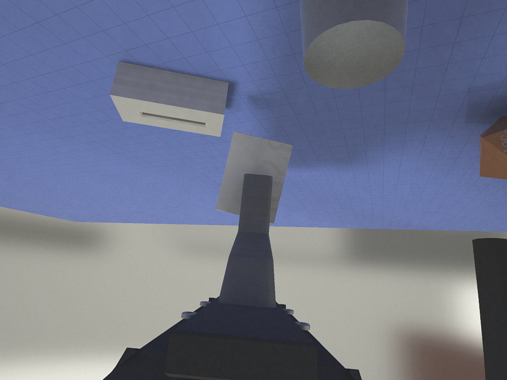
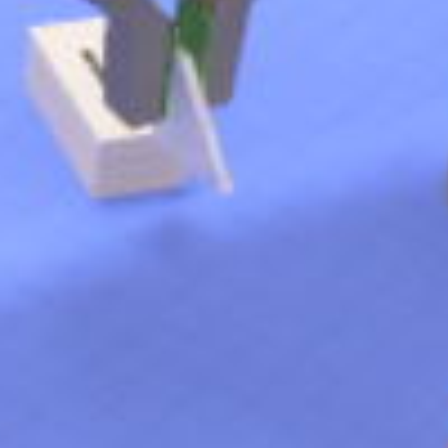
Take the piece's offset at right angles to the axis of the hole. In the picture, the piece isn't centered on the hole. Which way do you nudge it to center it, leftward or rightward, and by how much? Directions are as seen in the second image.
Leftward, 19 mm

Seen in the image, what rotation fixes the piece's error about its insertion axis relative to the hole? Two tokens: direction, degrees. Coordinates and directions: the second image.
clockwise 10

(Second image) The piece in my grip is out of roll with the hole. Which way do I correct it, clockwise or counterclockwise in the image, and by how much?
Clockwise, by 10°.

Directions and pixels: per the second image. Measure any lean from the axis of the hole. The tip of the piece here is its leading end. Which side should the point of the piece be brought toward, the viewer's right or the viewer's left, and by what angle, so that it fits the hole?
The viewer's left, 20°

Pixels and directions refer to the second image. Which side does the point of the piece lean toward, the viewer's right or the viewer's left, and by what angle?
The viewer's right, 20°

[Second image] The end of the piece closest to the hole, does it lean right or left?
It leans right.

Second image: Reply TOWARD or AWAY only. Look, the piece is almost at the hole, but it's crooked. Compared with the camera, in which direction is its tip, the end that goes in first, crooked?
AWAY

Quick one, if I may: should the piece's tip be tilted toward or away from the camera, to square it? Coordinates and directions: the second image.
Toward

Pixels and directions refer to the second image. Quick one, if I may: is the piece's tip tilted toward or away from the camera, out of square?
Away

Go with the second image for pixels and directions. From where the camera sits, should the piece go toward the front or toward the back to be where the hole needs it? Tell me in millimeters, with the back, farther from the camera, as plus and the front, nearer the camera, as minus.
+30 mm

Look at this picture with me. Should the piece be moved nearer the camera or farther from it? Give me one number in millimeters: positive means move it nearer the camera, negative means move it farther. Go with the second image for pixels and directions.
-30 mm
